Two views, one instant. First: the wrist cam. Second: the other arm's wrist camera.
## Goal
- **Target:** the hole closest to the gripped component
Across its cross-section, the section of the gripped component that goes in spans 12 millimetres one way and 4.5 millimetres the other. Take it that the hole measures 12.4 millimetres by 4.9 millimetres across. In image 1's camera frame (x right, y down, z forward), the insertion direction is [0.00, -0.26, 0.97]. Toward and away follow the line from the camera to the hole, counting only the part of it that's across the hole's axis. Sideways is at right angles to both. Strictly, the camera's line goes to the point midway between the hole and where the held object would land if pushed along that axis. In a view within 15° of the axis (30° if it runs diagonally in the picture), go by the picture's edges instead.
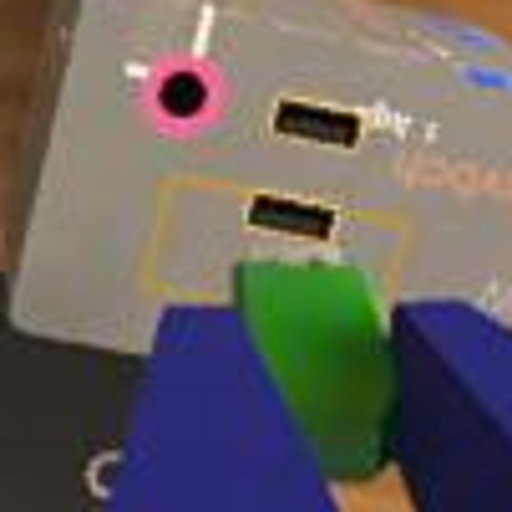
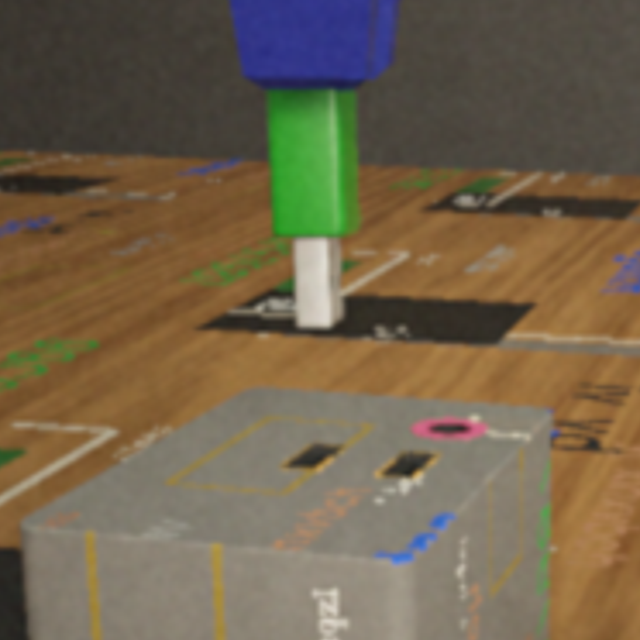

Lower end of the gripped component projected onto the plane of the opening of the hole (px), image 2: [323, 449]
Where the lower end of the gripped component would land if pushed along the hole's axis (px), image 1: [266, 212]
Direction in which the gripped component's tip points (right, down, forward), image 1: [0.11, -0.28, 0.95]
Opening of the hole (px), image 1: [291, 217]
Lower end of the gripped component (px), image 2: [320, 322]
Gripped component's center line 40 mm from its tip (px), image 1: [316, 409]
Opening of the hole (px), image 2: [314, 456]
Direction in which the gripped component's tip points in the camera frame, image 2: [0.01, 0.98, 0.19]
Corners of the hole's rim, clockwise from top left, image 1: [254, 192], [337, 209], [328, 241], [245, 224]
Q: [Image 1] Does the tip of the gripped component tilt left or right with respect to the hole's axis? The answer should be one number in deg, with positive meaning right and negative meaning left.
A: 6
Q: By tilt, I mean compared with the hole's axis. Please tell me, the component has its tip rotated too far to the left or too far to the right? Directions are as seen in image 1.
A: Too far to the right.
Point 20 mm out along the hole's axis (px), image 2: [310, 315]
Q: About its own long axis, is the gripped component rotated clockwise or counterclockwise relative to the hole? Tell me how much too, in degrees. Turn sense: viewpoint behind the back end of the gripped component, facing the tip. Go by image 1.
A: Counterclockwise, 12°
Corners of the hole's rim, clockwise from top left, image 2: [281, 467], [314, 443], [346, 446], [314, 470]
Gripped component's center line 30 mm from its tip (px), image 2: [312, 100]
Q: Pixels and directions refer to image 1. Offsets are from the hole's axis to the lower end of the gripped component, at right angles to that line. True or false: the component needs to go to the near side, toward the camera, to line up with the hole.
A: False
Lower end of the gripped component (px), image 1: [289, 260]
